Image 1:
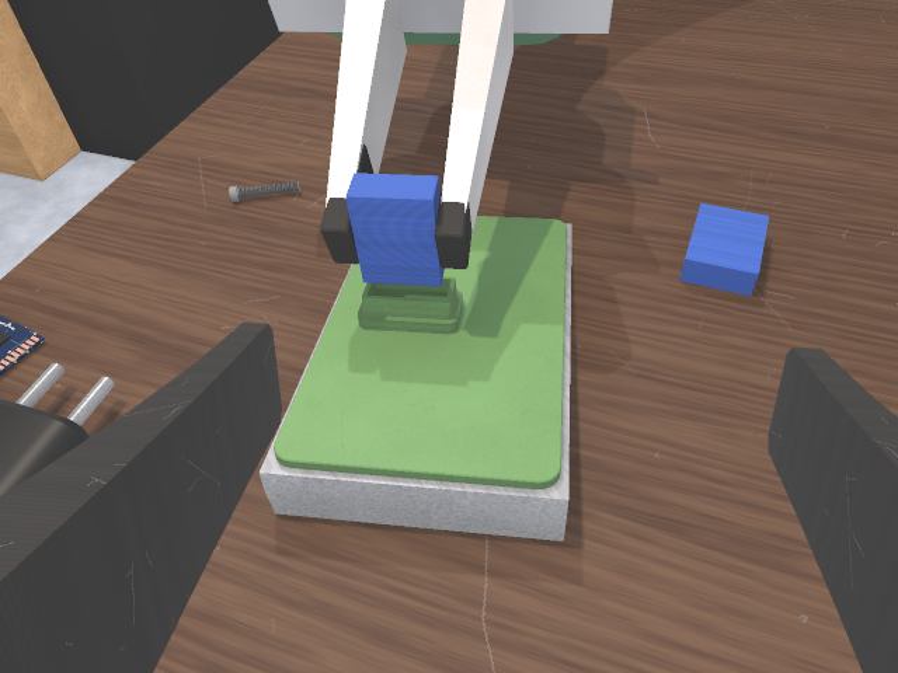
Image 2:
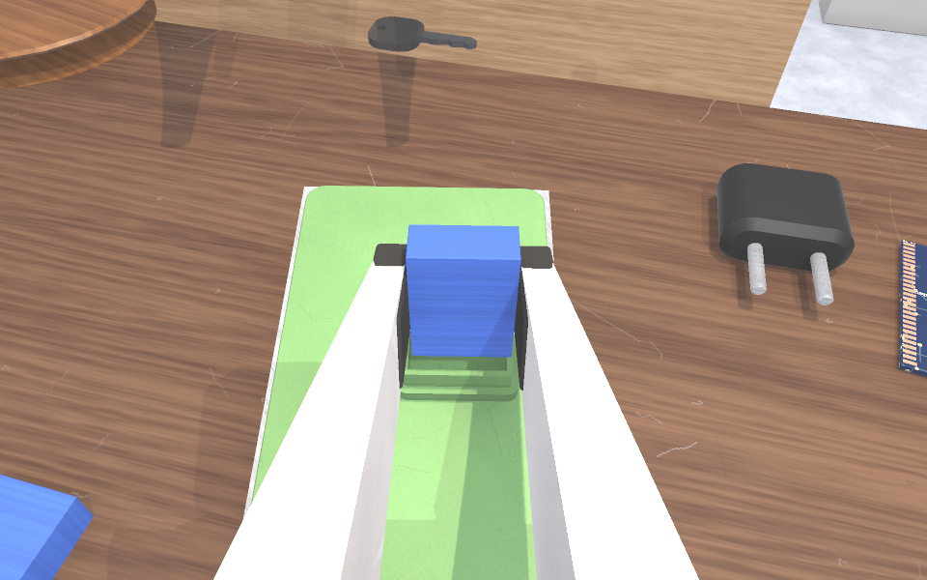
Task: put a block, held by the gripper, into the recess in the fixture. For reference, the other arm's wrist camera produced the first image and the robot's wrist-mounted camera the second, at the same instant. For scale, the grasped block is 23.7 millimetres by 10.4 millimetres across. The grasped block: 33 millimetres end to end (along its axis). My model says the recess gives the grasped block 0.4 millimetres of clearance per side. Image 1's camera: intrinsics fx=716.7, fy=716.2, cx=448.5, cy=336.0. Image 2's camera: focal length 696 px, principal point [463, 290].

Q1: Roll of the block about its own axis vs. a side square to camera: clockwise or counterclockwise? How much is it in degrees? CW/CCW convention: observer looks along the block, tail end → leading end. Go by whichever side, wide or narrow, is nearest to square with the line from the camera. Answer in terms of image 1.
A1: Clockwise, 15°
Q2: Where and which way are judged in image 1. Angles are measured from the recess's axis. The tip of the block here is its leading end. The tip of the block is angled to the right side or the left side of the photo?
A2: It is angled to the right side.
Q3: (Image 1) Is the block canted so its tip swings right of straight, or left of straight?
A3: Right
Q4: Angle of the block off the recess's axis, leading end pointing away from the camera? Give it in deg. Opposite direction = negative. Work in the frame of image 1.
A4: 10
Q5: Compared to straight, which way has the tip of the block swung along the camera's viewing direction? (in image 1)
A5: Away from the camera
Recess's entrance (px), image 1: [409, 287]
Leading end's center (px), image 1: [405, 273]
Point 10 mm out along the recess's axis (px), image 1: [407, 259]
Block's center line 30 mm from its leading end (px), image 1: [393, 193]
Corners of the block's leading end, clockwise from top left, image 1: [370, 259], [445, 263], [441, 287], [363, 283]
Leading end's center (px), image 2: [462, 340]
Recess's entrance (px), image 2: [457, 350]
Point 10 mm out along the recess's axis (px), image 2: [457, 329]
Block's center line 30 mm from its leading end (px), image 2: [463, 250]
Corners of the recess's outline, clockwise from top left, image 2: [410, 329], [506, 331], [506, 370], [407, 369]
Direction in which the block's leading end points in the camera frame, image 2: [-0.01, 0.69, 0.72]
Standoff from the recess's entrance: 5.1 mm
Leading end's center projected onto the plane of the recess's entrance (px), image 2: [461, 350]
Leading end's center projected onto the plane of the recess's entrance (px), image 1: [406, 286]
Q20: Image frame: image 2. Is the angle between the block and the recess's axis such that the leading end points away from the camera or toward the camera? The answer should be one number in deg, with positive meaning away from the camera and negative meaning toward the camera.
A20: -10
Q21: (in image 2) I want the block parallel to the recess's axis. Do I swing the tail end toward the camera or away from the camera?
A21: Toward
